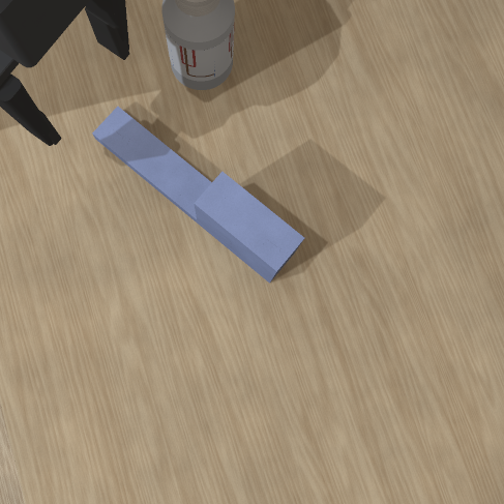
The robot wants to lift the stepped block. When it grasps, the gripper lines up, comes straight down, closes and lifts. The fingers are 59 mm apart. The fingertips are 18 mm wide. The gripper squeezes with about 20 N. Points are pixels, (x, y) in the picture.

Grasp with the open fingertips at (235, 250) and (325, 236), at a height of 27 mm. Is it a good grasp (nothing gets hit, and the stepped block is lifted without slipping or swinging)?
No
